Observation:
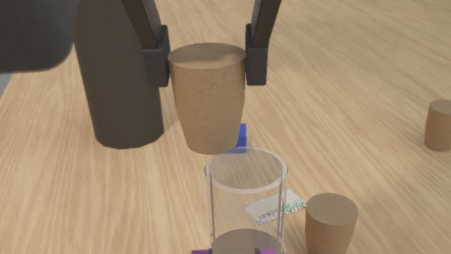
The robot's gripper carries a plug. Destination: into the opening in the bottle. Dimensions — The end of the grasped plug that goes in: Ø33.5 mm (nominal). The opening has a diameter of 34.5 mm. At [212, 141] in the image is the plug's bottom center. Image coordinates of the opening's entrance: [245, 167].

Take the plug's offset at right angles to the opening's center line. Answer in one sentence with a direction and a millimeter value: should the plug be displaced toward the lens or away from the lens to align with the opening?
It should be displaced 23.0 mm toward the lens.

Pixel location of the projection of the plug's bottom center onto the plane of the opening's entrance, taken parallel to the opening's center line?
[212, 143]

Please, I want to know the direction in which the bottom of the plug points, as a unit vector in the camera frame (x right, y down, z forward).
[0.02, 0.82, 0.57]

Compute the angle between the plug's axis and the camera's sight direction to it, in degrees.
60

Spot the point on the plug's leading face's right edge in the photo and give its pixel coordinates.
[237, 140]

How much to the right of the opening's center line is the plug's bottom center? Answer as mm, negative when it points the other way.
-16.1

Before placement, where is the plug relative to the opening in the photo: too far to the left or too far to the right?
It's too far to the left.

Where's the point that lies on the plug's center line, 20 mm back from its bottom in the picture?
[210, 105]

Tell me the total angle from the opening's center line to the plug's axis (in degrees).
0

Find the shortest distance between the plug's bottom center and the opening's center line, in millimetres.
28.1
